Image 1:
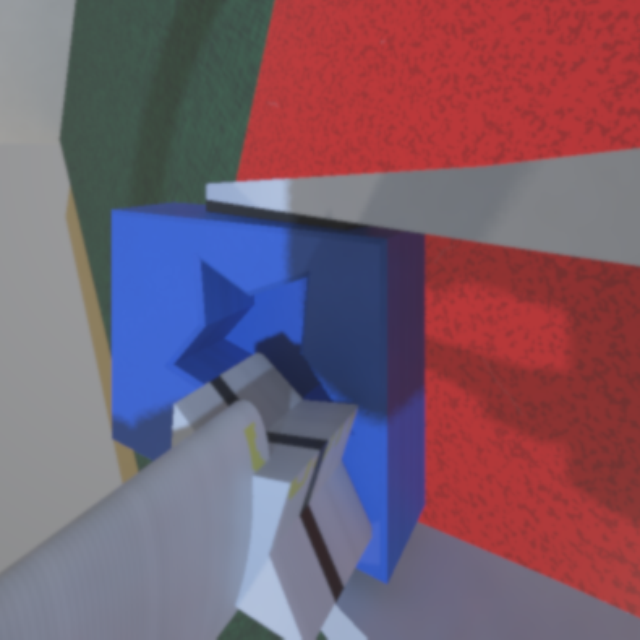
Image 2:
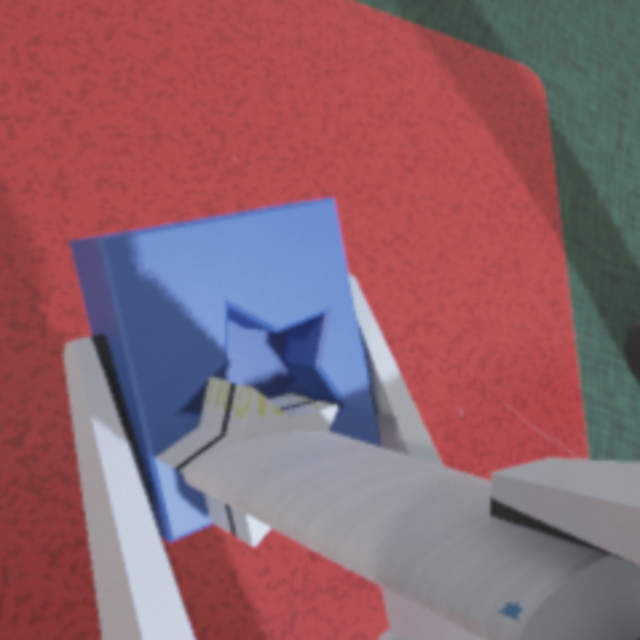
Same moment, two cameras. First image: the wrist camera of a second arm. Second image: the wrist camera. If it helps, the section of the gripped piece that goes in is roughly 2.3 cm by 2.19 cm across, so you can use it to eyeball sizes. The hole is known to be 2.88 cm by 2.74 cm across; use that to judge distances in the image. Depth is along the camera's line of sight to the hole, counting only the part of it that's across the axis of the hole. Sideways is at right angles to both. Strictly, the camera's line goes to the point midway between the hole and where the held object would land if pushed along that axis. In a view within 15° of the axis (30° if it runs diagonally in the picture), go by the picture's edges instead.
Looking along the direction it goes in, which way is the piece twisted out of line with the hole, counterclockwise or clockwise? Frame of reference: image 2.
It's twisted 12° clockwise out of line.
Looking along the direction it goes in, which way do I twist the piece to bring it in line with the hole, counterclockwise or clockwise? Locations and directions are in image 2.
Twist it 12° counterclockwise.
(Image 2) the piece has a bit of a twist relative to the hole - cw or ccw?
cw
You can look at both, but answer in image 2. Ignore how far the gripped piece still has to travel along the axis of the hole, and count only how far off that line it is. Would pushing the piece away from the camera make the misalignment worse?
No
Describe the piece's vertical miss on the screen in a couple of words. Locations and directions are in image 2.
Too far down
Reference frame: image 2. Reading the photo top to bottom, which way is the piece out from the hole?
Toward the bottom
